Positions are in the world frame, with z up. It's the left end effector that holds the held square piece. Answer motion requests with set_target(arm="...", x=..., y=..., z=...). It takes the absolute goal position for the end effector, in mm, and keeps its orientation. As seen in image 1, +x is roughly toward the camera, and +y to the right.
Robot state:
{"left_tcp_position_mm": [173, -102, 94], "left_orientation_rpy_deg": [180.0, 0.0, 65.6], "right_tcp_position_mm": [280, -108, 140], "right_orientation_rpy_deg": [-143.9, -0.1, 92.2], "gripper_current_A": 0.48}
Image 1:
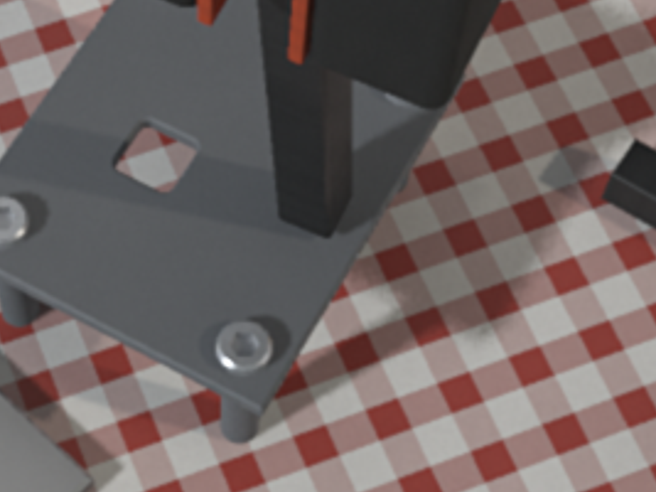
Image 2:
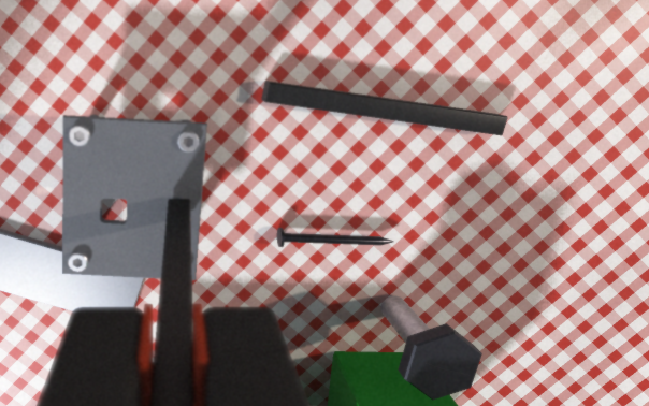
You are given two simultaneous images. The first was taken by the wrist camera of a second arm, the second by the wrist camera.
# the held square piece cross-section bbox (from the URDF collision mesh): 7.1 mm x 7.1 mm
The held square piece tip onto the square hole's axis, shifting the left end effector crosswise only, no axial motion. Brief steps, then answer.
Now at [173, -102, 94]
Move by [-7, -20, 0]
x: 173 - 7 = 166
y: -102 - 20 = -122
z: 94 + 0 = 94
=> set_target(arm="left", x=166, y=-122, z=94)
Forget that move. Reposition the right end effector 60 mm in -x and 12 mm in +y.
set_target(arm="right", x=220, y=-96, z=140)
